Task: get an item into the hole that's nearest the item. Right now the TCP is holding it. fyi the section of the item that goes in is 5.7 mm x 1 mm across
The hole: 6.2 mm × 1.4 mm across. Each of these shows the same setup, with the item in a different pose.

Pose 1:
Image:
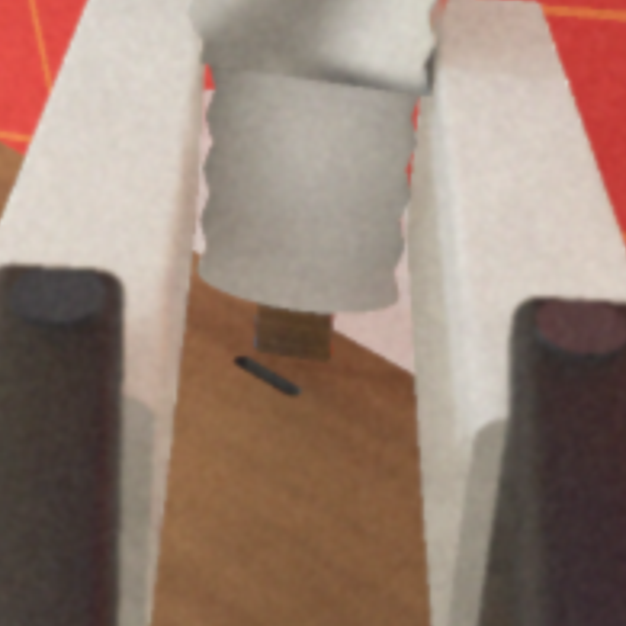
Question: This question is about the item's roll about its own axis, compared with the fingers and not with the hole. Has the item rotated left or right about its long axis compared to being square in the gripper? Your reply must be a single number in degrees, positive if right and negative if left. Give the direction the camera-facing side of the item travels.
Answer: -9
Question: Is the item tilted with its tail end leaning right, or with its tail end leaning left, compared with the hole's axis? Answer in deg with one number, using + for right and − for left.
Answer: 0
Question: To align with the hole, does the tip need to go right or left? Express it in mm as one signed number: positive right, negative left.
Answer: -2
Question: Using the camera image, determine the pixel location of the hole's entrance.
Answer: (267, 376)
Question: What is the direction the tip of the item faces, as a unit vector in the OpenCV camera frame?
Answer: [-0.08, 0.89, 0.45]

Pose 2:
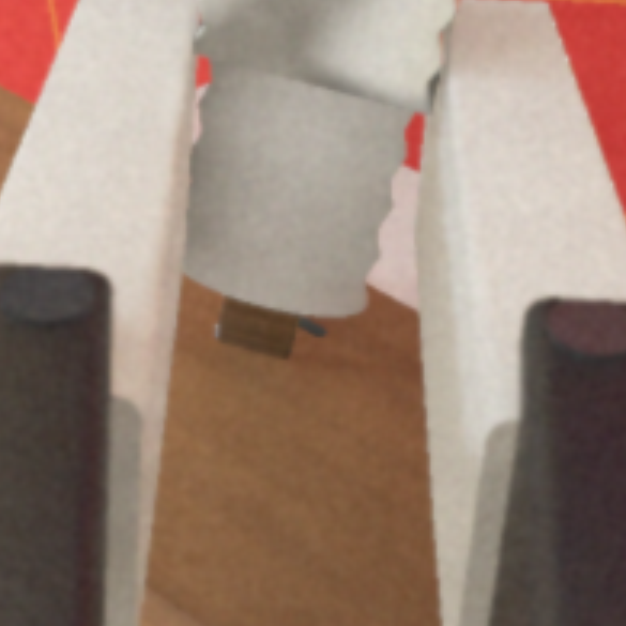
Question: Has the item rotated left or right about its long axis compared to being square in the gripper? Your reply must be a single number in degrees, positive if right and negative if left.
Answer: -10
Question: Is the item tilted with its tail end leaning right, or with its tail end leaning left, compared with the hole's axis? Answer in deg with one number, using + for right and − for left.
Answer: 6
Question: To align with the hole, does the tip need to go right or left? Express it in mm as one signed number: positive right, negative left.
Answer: 3
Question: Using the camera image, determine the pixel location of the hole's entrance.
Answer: (294, 317)
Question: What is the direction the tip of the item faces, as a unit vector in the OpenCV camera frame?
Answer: [-0.20, 0.86, 0.47]

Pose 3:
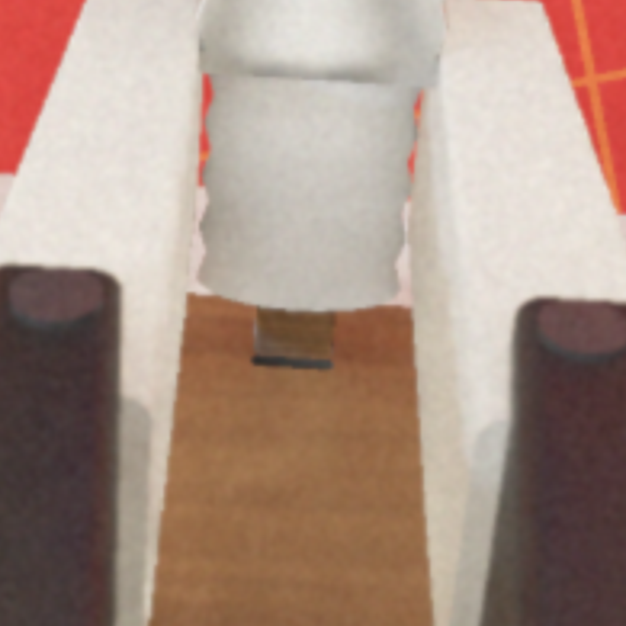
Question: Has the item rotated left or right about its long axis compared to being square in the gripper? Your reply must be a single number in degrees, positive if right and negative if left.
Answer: 0
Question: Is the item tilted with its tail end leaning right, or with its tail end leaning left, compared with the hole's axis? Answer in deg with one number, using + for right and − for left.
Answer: 0
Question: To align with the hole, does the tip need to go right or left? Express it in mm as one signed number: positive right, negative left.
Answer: 0
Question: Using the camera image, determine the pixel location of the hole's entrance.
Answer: (292, 362)
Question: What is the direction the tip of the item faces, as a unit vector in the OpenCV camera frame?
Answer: [-0.08, 0.89, 0.45]

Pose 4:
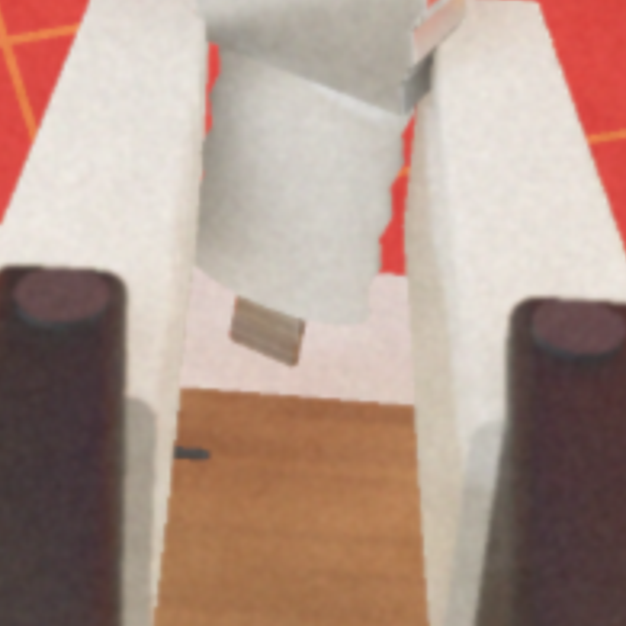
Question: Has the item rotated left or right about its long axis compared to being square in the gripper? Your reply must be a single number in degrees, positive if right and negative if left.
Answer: -26
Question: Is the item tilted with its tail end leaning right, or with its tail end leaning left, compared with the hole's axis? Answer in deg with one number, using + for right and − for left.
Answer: 4
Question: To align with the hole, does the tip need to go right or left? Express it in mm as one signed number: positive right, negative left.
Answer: -6
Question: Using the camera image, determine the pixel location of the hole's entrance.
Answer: (169, 452)
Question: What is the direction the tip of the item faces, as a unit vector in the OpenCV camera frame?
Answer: [-0.17, 0.88, 0.45]

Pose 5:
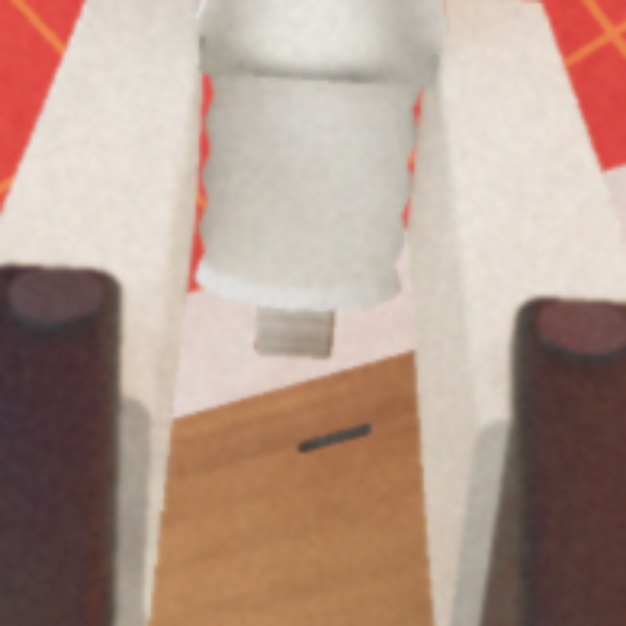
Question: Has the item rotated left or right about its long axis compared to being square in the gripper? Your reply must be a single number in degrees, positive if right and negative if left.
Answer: 0
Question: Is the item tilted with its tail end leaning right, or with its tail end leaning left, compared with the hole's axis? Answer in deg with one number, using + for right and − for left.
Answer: 22
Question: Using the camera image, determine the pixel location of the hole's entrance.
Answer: (335, 438)
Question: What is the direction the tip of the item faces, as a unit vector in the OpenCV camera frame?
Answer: [-0.08, 0.89, 0.45]

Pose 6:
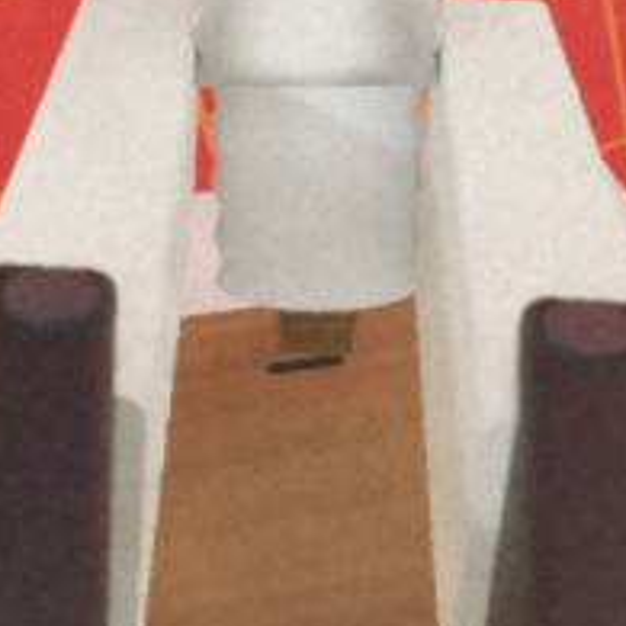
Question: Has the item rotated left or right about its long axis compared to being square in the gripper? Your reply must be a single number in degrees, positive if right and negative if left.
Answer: 0
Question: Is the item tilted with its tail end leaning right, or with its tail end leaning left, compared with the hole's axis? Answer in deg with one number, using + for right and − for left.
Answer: -4
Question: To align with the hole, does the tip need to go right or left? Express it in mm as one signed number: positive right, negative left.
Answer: -1
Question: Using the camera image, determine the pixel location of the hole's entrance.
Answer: (305, 364)
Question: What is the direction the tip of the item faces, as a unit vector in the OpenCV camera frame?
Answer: [-0.01, 0.88, 0.48]

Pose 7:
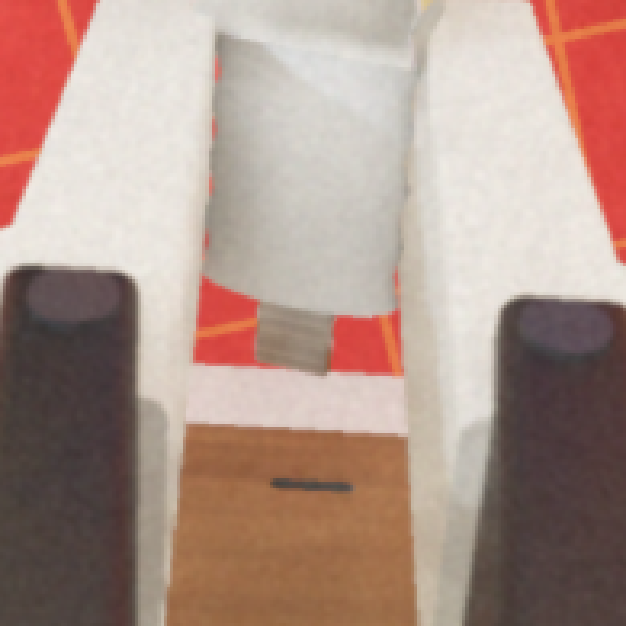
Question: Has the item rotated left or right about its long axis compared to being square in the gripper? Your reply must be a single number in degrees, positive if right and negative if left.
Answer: -20
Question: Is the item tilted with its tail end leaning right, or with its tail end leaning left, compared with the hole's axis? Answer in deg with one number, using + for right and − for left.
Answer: 0
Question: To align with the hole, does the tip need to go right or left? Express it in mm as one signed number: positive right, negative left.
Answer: 2
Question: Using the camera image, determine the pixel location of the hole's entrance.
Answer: (312, 485)
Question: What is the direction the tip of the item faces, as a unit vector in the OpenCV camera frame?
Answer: [-0.08, 0.95, 0.30]

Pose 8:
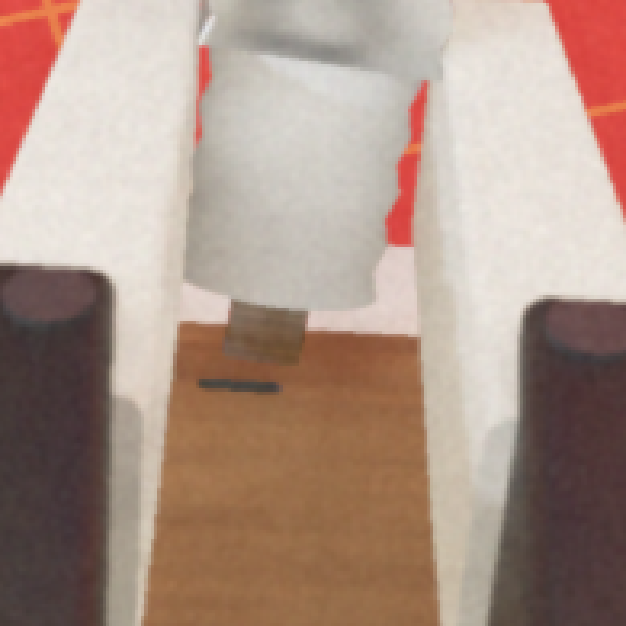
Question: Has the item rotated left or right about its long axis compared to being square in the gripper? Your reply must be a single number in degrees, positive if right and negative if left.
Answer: 0
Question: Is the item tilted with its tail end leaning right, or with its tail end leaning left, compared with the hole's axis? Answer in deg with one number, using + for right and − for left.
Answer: 6
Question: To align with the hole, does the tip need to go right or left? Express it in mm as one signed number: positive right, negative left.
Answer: -1
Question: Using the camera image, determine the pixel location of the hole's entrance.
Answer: (239, 385)
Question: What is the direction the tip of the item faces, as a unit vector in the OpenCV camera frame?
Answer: [-0.17, 0.92, 0.36]
